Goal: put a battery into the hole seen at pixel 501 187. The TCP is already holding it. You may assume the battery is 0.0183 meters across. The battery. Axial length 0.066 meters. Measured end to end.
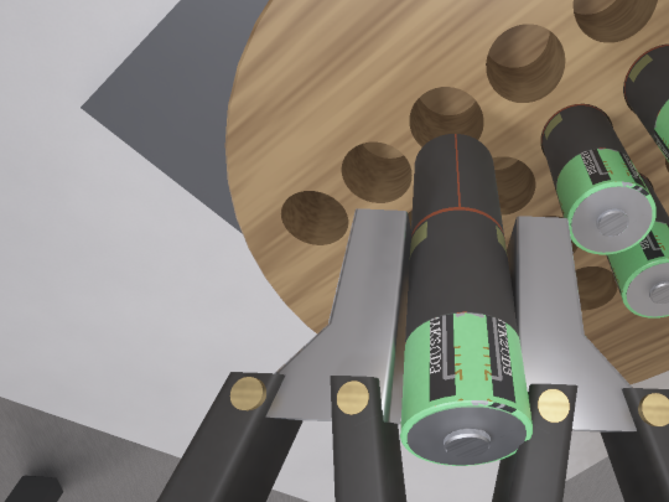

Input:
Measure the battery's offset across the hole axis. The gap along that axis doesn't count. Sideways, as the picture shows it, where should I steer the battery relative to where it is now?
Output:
Further right
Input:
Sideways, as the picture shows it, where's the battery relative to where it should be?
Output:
Too far left
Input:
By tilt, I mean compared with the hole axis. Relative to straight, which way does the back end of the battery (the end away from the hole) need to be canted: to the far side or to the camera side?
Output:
Camera side
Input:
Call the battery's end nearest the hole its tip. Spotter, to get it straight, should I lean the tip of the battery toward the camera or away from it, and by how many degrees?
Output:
Away from the camera, 6°
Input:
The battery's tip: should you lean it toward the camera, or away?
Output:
away
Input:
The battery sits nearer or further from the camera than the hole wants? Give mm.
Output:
Nearer, 17.9 mm.
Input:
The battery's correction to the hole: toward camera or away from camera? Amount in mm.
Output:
Away from camera, 17.9 mm.
